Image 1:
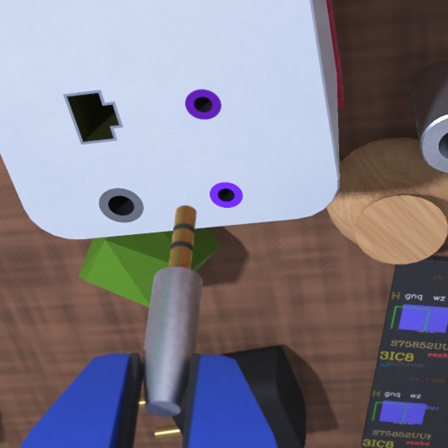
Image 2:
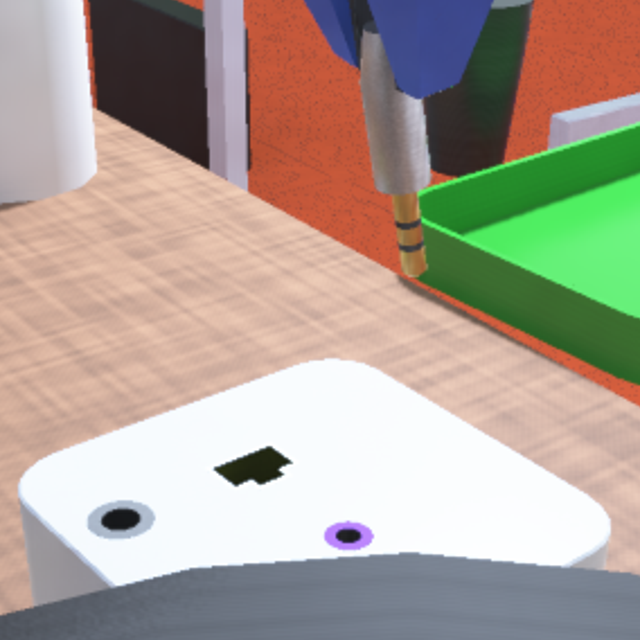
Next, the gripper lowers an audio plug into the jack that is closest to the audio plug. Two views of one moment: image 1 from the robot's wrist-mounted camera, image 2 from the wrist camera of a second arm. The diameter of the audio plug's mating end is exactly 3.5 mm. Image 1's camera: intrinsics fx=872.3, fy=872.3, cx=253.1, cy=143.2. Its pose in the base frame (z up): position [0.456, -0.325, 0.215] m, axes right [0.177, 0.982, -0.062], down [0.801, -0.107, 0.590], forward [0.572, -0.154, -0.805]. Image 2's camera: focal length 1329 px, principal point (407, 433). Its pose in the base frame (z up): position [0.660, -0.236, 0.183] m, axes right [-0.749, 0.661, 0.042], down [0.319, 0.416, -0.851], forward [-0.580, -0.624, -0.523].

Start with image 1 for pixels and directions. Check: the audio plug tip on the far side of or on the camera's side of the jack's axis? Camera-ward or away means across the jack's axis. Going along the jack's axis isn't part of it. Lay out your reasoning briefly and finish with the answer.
Image 1: tip at (186, 209), jack at (203, 104)
Image 2: tip at (414, 271), jack at (348, 535)
Let g be the gap along the axis, d the offset away from image 1's camera, and s the offset to the right in image 1
s ≈ 0.7 mm
In image 1 it looks 17.6 mm out along the axis: 0.56 g + 0.83 d = 17.6
In image 2 it looks 36.6 mm out along the axis: 0.81 g - 0.19 d - 0.56 s = 36.6
Solving: g = 43.7 mm, d = -8.3 mm
Final answer: camera's side
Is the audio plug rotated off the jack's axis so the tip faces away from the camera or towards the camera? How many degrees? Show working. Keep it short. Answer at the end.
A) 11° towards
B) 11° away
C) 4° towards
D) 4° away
If it were straight, the audio plug would be seen about 41° from end-on
It's seen about 52° from end-on
Its rear end leans 52 - 41 = 11° away from the camera, so its tip points towards the camera
Final answer: A
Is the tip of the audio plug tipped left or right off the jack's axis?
left
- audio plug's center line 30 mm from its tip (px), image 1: (166, 374)
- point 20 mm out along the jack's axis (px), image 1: (191, 161)
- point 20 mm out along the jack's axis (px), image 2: (351, 424)
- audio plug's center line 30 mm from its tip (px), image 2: (387, 65)
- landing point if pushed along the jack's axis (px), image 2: (402, 528)
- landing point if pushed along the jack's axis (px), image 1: (212, 71)
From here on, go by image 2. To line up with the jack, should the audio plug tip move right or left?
left
